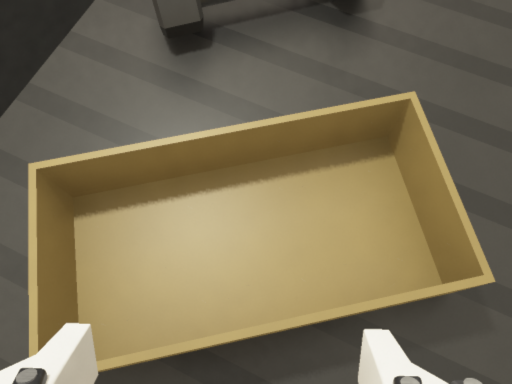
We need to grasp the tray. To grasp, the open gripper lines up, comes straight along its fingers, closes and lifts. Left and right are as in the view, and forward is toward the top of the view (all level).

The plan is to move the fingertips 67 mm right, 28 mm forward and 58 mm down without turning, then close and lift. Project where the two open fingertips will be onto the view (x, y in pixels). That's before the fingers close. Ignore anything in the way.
[293, 283] and [468, 286]

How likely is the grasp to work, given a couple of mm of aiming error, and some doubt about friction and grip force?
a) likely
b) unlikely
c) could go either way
b
